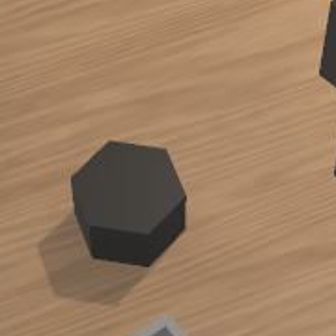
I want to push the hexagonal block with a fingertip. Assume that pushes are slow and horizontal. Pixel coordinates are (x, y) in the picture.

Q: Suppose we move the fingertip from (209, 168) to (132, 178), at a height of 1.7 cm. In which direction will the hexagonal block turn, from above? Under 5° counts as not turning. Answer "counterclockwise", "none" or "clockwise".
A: counterclockwise
